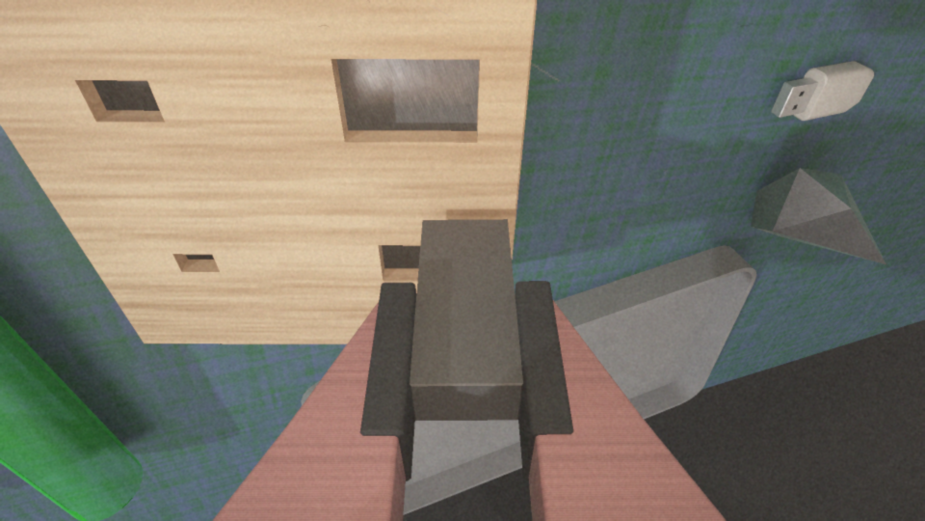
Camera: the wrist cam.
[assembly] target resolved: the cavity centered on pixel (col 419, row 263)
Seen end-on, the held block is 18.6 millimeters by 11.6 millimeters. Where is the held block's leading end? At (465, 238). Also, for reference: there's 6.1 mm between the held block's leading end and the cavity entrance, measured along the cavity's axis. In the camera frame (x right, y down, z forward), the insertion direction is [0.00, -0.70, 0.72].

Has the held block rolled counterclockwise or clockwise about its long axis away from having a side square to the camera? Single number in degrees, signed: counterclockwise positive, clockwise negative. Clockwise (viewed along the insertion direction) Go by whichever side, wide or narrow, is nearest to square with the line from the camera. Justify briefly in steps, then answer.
Across its tip, its midline runs from (424, 238) to (506, 238)
Square to the camera, that would run from (424, 238) to (506, 238)
So it's rolled about 0°
So: 0
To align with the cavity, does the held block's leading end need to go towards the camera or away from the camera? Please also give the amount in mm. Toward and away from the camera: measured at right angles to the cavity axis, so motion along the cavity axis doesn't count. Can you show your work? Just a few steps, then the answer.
Tip at (465, 238), cavity at (419, 263)
Gap along the axis ≈ 6.1 mm
Pushed straight in, it lands at (465, 221)
Its miss has a component of 44.5 px towards the camera
Scale that way ≈ 3.04 px/mm
Offset = 44.5 / 3.04 = 14.6 mm
So: Away, 14.6 mm
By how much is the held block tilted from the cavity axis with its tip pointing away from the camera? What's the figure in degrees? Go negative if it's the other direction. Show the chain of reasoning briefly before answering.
If it were straight, the held block would be seen about 42° from end-on
It's seen about 42° from end-on
Its back end leans 42 - 42 = 0°
So: 0
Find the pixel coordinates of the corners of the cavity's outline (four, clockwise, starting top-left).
(377, 245), (458, 245), (458, 281), (382, 281)
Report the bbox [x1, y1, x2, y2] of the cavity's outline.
[377, 245, 458, 281]
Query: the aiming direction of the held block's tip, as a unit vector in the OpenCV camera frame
[0.00, -0.70, 0.72]
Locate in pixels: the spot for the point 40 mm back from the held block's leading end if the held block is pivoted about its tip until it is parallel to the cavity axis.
(466, 393)
